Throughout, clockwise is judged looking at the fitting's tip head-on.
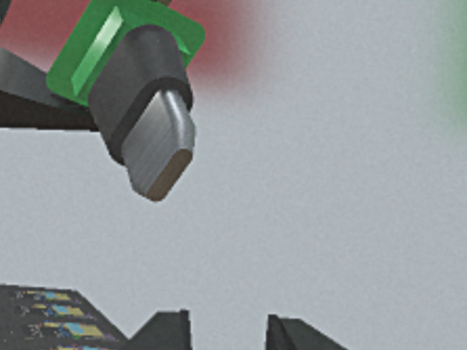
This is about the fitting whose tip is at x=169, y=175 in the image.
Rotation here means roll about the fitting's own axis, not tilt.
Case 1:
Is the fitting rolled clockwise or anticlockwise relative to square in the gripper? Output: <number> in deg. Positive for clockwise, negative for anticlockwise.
16.7
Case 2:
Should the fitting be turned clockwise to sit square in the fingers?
No
